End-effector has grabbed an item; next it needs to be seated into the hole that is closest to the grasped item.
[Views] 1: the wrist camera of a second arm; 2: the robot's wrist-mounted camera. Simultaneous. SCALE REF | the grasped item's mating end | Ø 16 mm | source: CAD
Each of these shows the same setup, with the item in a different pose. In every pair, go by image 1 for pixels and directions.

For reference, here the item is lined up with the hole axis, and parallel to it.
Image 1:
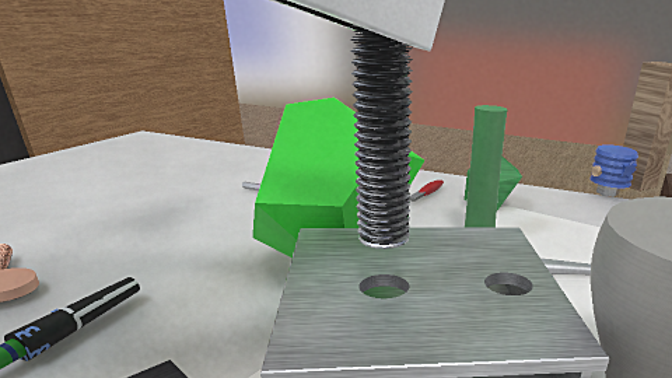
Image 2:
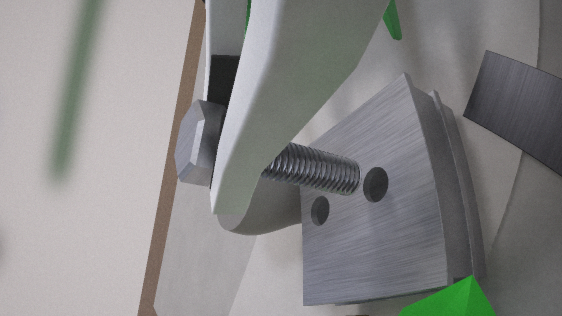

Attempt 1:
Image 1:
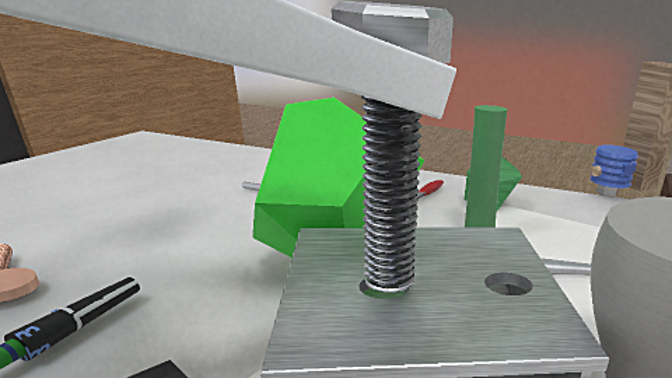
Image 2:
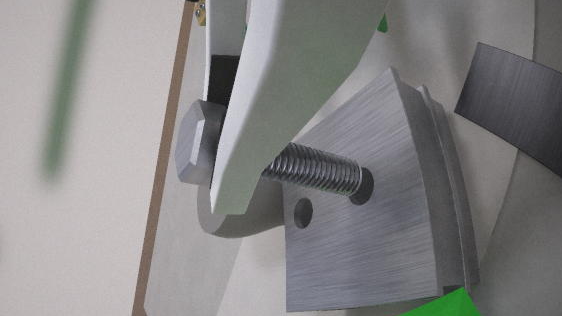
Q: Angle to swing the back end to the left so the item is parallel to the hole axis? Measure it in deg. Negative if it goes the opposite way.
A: 1
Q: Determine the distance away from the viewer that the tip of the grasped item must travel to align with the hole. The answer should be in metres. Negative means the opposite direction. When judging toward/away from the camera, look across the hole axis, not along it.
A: 0.0036
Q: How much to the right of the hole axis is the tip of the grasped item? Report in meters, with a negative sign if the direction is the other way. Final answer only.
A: 0.0017
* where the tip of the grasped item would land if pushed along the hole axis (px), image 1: (389, 291)
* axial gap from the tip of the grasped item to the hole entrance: 0.0038 m

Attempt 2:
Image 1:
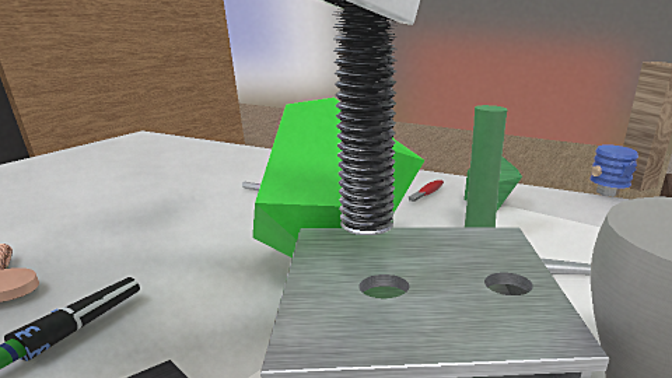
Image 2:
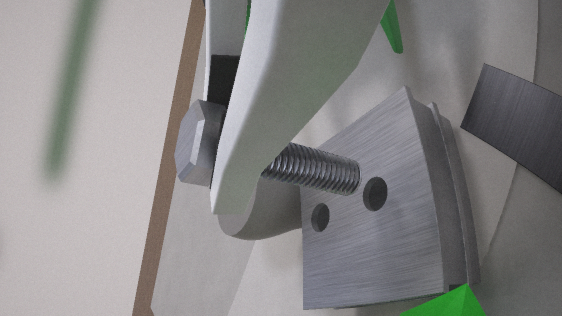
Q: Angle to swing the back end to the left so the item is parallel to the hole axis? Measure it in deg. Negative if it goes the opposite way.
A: 1
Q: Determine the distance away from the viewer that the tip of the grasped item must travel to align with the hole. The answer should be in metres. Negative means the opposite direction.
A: 0.0019
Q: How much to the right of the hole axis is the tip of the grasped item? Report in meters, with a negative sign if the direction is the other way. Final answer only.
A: -0.0049
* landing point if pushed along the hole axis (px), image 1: (369, 289)
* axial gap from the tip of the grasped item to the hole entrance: 0.0215 m
